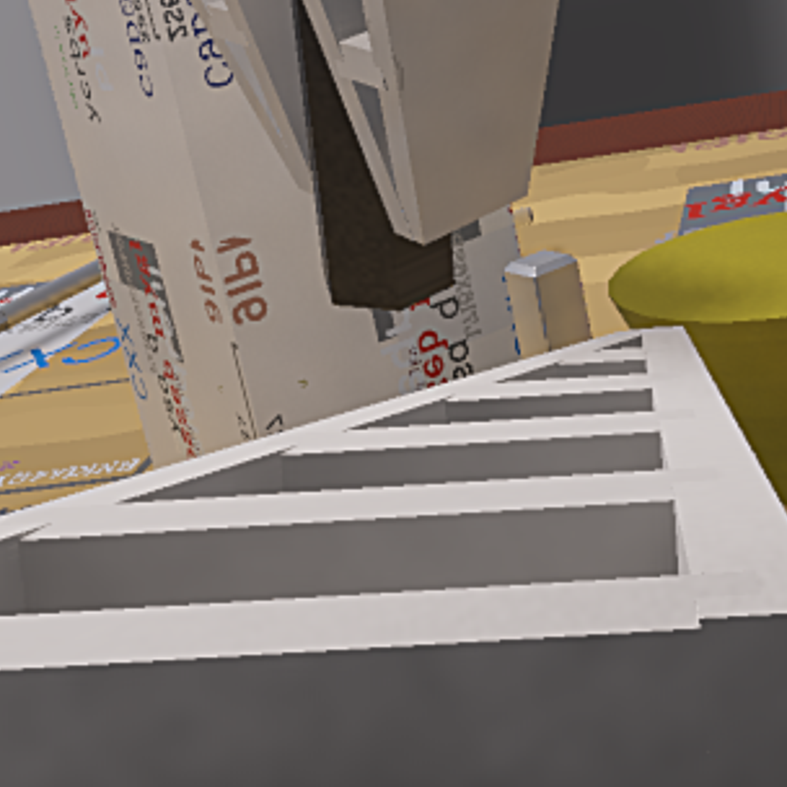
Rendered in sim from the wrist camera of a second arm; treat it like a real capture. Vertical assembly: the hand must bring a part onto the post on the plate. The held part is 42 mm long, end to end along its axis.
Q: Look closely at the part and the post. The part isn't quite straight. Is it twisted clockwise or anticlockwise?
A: anticlockwise
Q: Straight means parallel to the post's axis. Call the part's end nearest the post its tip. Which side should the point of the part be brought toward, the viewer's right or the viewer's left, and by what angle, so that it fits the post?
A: The viewer's right, 7°
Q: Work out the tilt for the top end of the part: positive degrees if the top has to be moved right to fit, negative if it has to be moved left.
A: -7°
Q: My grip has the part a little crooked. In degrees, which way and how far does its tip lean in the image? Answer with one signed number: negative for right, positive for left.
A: 7°
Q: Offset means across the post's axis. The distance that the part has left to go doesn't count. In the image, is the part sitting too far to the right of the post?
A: No
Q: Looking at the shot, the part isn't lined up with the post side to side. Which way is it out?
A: Left
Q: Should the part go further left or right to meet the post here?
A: right
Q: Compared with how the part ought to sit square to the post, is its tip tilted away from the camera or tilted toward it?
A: Away from the camera
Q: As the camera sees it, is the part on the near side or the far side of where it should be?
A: the near side
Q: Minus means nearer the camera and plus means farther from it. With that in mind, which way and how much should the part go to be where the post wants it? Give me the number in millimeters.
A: +11 mm
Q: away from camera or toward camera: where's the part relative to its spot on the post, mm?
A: toward camera, 11 mm
